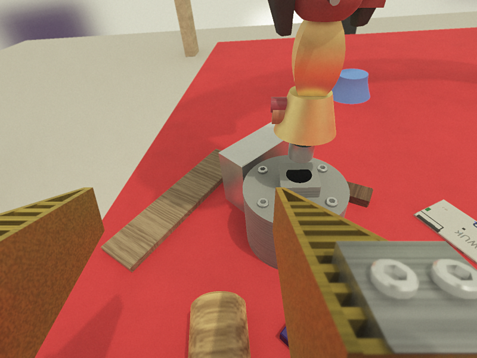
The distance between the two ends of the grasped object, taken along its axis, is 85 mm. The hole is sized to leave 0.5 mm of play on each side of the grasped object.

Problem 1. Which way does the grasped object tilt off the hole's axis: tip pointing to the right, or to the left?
Left

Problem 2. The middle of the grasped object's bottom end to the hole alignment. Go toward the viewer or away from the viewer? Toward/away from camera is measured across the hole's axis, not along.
Toward

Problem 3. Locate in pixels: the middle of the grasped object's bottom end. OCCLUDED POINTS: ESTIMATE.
(300, 156)

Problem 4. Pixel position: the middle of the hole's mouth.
(298, 174)

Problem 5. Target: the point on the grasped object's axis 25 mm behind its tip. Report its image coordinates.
(306, 117)

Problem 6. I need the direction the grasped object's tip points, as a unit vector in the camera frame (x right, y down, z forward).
[0.02, 0.75, 0.66]

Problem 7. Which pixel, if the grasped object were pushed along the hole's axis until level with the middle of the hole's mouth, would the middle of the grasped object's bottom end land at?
(298, 171)

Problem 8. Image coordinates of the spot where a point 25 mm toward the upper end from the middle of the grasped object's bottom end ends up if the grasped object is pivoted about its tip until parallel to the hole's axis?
(303, 117)
